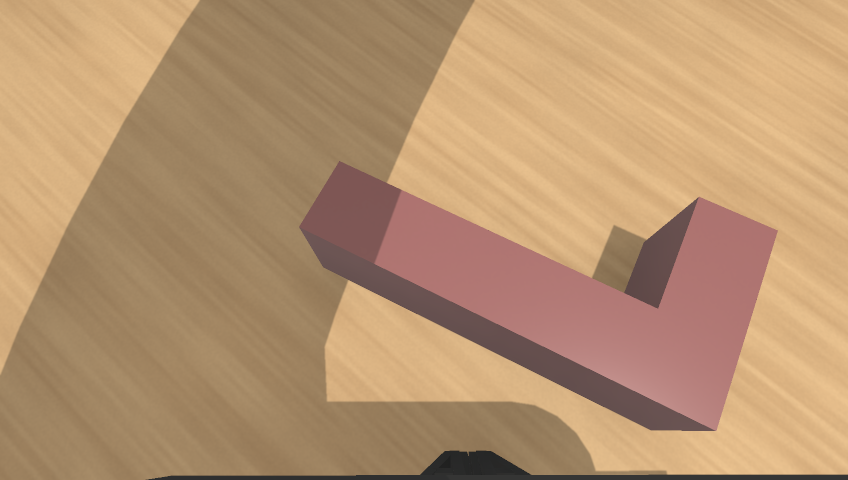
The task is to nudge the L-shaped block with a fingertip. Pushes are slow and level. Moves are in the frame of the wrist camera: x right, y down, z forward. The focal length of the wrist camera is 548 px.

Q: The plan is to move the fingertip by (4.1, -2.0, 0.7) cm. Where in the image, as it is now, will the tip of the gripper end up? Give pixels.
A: (650, 366)

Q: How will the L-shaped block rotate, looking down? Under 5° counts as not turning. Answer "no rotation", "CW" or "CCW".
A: CCW

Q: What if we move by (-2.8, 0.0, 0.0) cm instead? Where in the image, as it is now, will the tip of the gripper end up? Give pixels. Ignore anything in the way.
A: (333, 469)
